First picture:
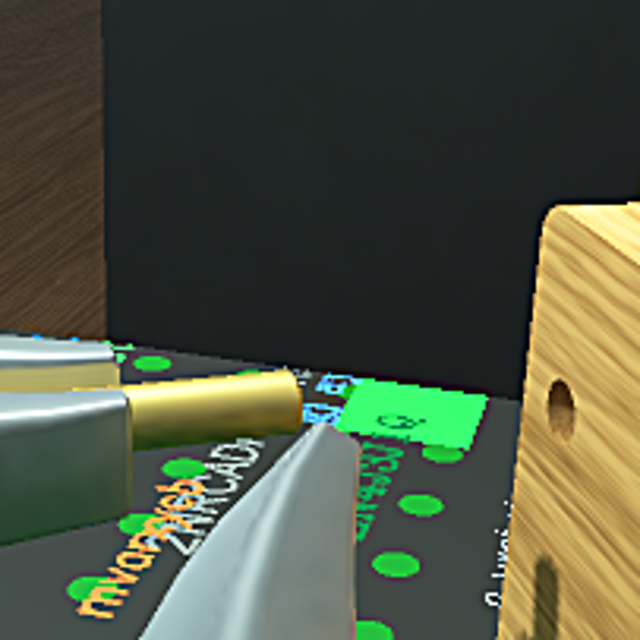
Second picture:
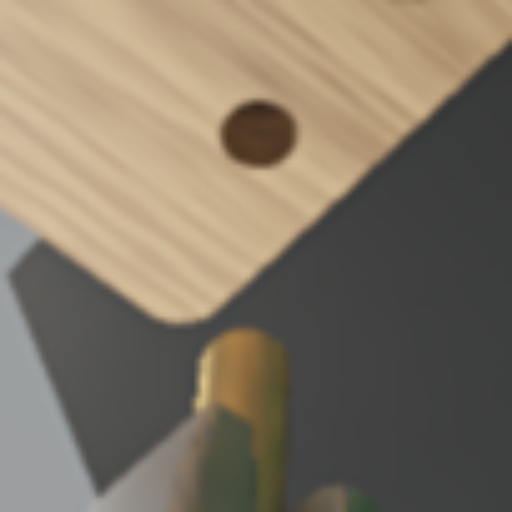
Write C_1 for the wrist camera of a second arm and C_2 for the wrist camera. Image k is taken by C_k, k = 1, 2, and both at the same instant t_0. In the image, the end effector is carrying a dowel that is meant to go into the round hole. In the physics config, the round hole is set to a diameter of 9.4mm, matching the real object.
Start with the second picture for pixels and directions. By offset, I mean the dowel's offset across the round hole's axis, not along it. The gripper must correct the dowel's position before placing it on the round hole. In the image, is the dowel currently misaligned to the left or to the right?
To the left

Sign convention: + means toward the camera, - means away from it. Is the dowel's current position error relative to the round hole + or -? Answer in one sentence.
The error is -.
